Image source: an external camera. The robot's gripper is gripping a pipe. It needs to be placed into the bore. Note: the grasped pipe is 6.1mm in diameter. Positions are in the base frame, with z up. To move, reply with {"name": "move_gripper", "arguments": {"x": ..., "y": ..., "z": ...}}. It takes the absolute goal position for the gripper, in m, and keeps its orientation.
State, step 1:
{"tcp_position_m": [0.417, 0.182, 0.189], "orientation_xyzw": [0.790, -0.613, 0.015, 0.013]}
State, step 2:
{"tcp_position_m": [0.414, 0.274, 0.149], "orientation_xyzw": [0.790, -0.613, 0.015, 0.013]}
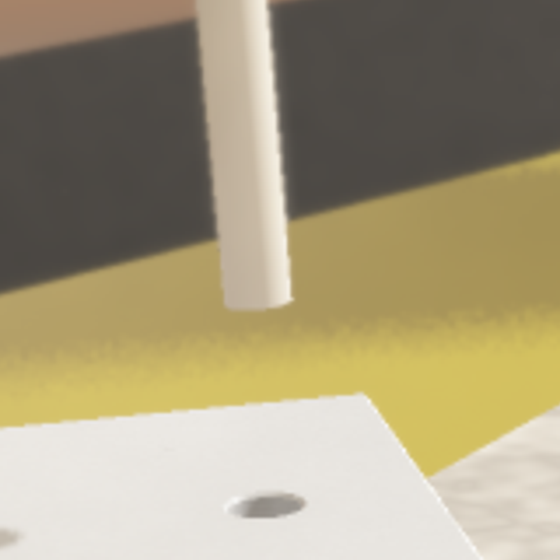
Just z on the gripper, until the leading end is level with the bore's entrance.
{"name": "move_gripper", "arguments": {"x": 0.414, "y": 0.274, "z": 0.130}}
